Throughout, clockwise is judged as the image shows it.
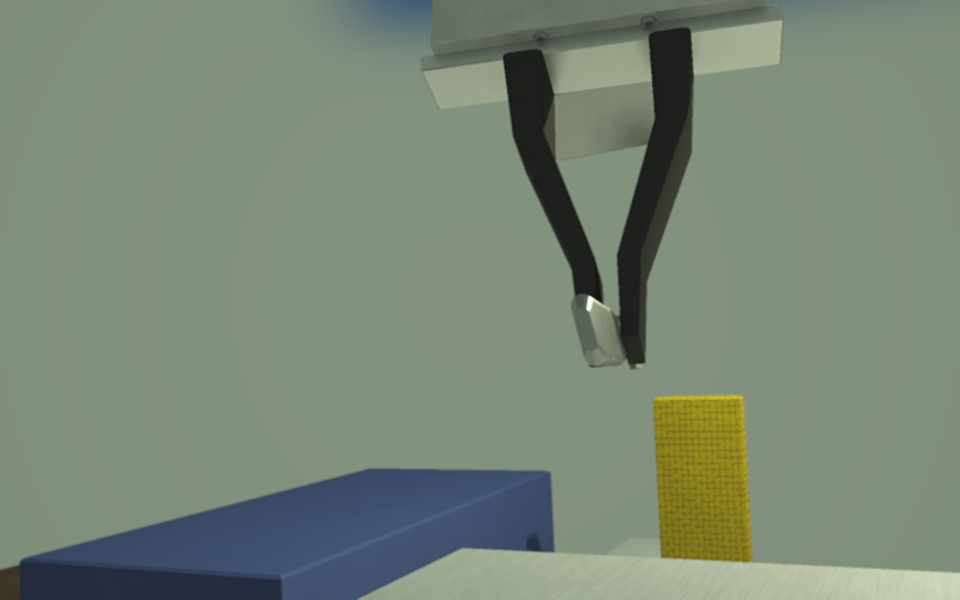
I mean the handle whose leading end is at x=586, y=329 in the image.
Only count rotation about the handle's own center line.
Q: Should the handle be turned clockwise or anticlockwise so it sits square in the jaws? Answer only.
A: clockwise
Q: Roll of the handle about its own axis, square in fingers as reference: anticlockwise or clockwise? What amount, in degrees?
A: anticlockwise, 10°
